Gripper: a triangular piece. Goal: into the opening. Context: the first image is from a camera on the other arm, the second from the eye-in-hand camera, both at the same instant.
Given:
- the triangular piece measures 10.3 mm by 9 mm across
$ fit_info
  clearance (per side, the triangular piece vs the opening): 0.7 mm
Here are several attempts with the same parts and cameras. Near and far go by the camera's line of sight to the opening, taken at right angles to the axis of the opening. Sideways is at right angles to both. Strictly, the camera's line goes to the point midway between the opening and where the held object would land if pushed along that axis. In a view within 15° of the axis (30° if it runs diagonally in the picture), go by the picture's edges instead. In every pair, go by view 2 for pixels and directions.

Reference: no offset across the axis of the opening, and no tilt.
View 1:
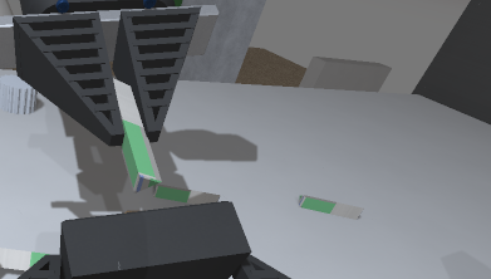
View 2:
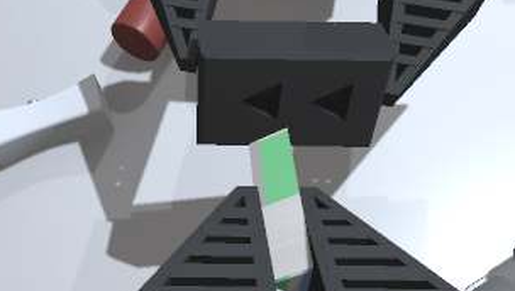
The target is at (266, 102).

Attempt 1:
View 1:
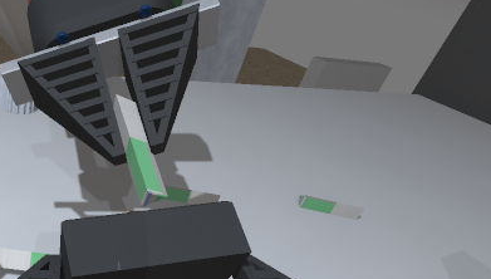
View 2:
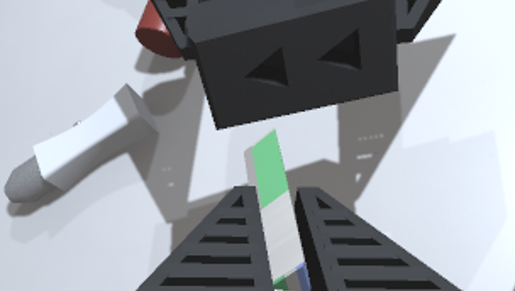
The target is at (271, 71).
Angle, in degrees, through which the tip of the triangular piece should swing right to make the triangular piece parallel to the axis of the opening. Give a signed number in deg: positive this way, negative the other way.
2
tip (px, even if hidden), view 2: (266, 144)
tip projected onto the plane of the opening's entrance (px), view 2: (260, 103)

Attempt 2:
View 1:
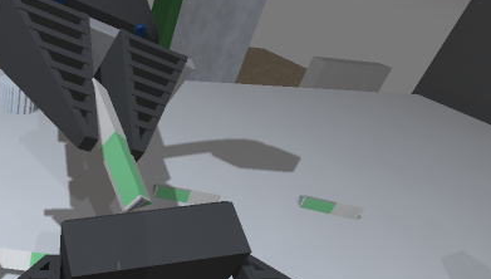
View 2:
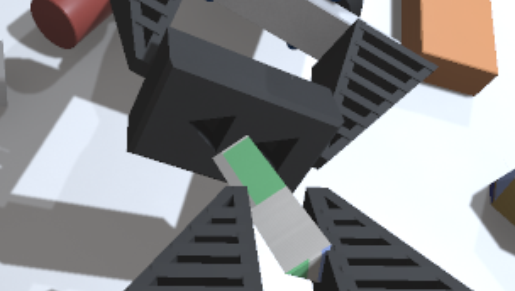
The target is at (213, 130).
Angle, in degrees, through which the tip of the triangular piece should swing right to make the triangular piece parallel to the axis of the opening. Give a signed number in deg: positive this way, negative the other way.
14
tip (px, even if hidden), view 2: (234, 153)
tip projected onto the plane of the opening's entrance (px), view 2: (230, 131)

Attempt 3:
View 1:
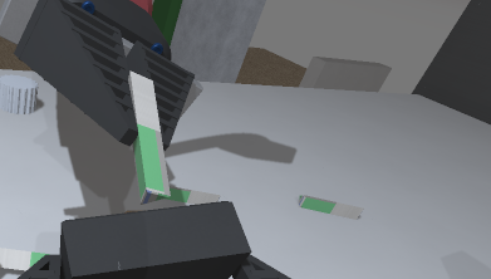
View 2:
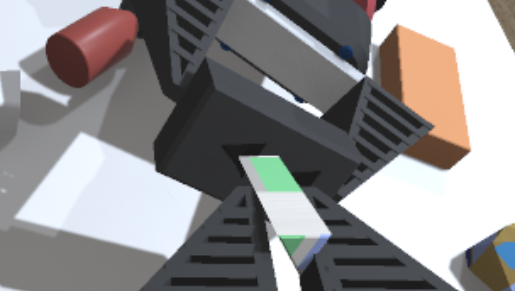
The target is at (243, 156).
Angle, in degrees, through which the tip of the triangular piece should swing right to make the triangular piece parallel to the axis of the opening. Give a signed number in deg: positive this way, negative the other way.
3
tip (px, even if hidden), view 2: (257, 166)
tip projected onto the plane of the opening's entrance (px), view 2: (250, 147)

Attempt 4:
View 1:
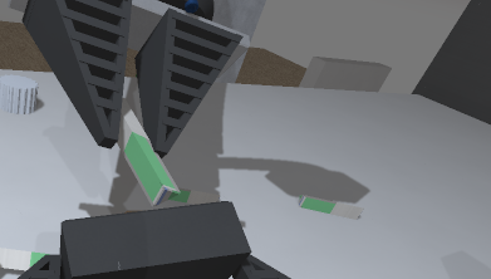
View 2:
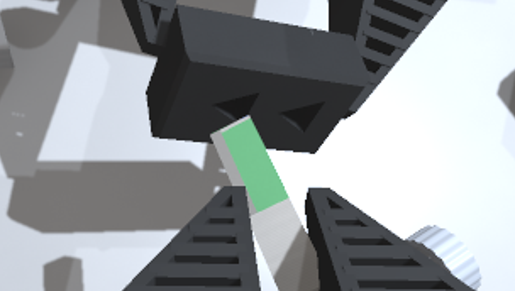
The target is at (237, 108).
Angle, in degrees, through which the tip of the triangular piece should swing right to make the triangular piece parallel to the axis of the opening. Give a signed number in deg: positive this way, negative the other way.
10
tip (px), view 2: (232, 129)
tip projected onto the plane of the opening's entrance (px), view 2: (224, 98)
